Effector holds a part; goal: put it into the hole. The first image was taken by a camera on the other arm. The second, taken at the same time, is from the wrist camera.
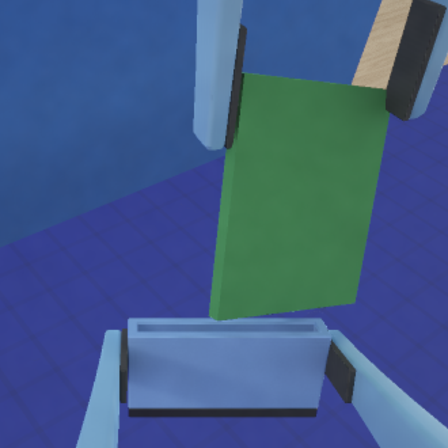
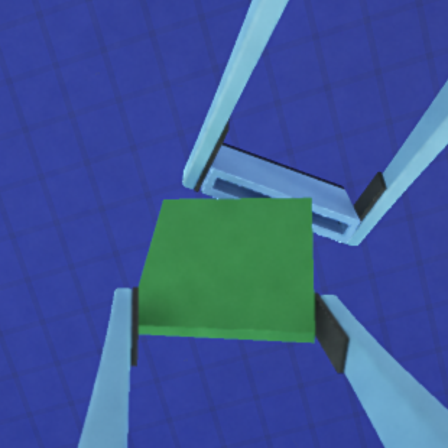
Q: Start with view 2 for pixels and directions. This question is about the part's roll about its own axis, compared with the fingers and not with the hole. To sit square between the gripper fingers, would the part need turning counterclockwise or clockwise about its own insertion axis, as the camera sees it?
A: Clockwise

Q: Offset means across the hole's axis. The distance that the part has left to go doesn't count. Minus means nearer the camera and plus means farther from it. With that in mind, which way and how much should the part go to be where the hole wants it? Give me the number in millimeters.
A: +8 mm

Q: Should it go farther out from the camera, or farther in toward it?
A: Farther out from the camera, 8 mm.

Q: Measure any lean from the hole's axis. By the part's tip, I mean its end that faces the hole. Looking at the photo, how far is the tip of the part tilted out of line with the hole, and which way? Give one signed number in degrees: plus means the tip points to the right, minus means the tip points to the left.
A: 9°

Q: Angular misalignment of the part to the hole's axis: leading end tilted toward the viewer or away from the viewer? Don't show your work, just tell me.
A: Toward

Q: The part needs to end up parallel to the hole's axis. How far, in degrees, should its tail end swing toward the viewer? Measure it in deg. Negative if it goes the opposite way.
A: 7

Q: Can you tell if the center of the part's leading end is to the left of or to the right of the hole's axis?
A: Left

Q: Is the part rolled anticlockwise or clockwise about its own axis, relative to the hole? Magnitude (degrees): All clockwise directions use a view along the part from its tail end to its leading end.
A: Anticlockwise, 27°
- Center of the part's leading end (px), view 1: (286, 309)
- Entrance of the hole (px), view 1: (227, 326)
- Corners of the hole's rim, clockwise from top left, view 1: (138, 322), (314, 322), (318, 330), (138, 330)
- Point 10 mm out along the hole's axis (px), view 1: (229, 298)
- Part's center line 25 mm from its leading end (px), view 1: (297, 230)
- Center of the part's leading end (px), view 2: (235, 202)
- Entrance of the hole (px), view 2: (281, 207)
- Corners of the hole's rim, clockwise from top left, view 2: (217, 178), (349, 225), (343, 235), (212, 188)
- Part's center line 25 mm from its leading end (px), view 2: (229, 244)
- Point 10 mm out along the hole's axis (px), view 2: (284, 219)
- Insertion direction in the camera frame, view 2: [0.09, -0.52, 0.85]
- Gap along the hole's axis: 0.5 cm
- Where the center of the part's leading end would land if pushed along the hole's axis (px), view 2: (234, 197)
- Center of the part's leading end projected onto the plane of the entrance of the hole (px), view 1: (284, 322)
